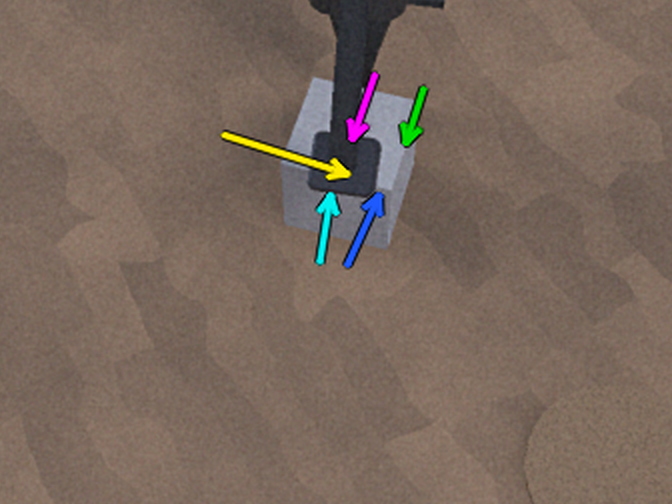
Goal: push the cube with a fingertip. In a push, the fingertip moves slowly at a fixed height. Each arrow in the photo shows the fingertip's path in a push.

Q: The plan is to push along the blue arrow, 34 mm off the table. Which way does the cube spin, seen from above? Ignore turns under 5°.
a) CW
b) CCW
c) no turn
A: b
